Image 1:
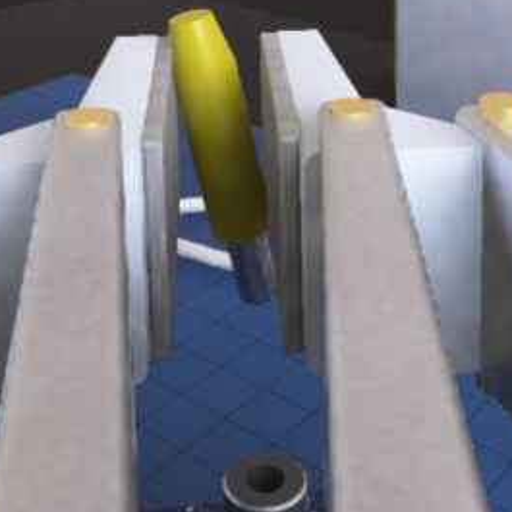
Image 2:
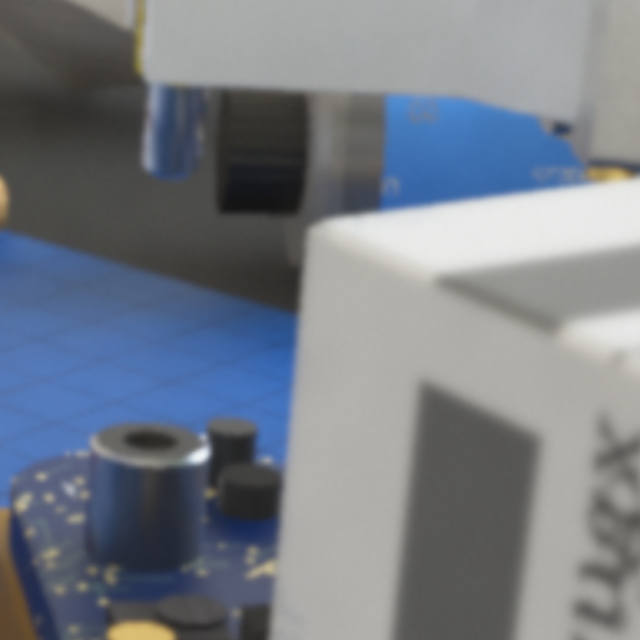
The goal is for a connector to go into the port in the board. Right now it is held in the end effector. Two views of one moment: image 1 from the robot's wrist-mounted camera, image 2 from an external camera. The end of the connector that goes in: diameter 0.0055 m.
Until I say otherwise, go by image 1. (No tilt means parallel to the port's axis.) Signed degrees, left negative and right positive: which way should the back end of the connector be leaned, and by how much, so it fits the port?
+11°
